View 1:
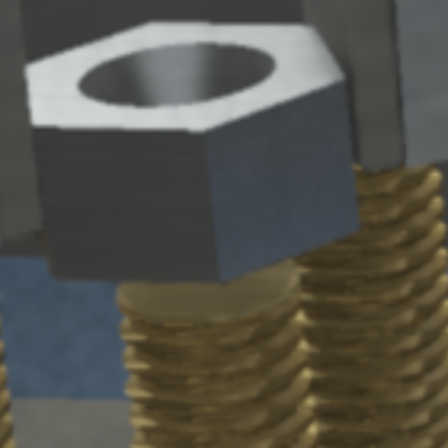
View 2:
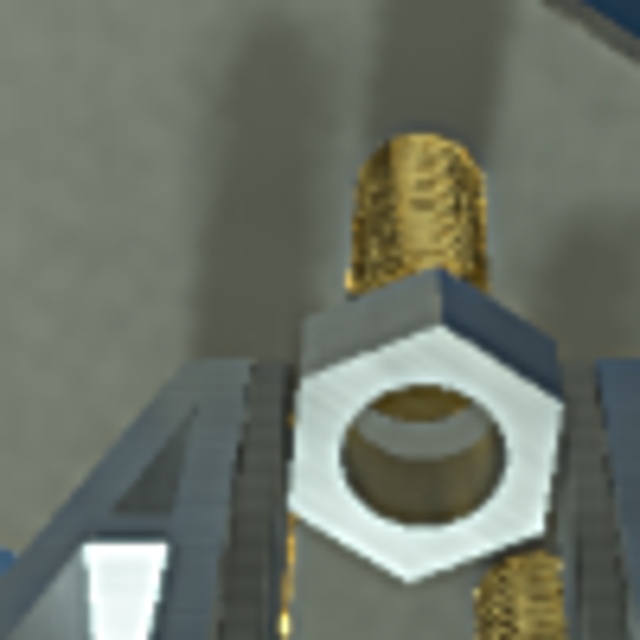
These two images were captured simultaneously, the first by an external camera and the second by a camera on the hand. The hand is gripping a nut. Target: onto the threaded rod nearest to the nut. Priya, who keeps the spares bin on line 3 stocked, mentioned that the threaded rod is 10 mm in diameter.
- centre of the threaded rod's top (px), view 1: (207, 279)
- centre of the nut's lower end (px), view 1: (193, 228)
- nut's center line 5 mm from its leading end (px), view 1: (183, 138)
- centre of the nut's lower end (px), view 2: (423, 389)
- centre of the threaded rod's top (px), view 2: (418, 361)
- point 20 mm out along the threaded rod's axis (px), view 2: (418, 526)
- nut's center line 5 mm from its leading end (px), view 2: (423, 428)
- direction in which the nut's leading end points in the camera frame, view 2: [0.00, -0.53, 0.85]
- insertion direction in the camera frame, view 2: [0.00, -0.53, 0.85]
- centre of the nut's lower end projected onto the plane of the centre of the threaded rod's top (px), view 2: (423, 369)
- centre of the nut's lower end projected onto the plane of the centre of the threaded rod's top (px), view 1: (198, 276)
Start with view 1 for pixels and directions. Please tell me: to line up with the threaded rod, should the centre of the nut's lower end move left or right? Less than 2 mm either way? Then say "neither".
neither
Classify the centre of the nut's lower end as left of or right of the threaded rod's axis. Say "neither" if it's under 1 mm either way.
neither
